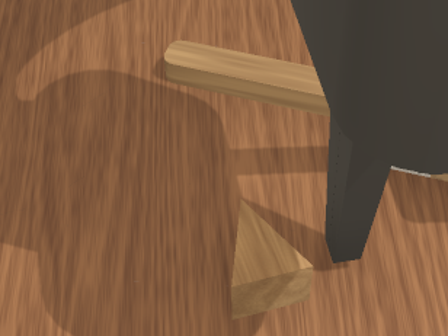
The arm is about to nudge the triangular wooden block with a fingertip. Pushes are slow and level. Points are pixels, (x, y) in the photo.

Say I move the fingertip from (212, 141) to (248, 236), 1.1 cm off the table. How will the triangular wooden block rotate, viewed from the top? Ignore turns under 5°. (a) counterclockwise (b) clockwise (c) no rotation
c
